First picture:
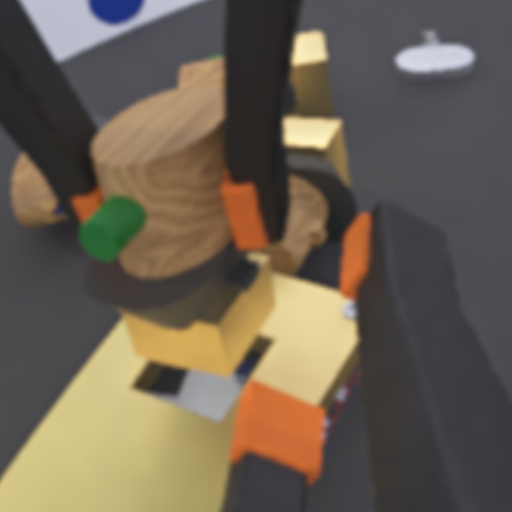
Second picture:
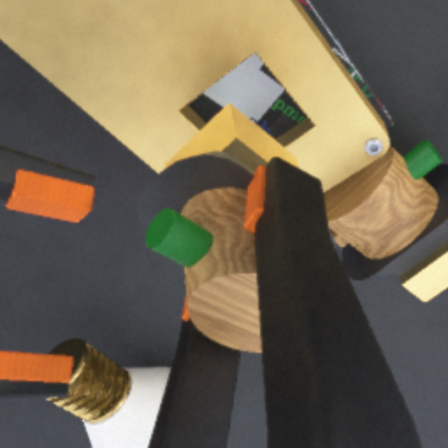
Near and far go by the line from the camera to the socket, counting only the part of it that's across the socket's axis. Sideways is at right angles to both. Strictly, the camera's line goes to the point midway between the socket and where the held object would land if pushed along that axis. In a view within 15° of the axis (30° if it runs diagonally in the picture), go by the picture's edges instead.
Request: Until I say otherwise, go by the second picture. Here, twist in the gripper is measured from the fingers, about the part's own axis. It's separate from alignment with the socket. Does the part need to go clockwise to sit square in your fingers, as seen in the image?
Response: No
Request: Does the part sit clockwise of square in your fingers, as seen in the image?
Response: Yes
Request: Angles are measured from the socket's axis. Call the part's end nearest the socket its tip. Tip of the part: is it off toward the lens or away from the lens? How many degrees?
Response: Toward the lens, 2°
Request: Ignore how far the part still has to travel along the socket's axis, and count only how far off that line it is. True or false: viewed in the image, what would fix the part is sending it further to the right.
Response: True
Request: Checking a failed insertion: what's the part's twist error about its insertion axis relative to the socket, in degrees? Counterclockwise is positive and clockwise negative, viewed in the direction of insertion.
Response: 5°
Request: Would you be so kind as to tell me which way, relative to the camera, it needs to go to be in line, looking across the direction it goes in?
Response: Toward the camera
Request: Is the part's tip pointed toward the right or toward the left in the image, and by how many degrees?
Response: Toward the left, 6°
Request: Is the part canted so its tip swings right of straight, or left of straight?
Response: Left
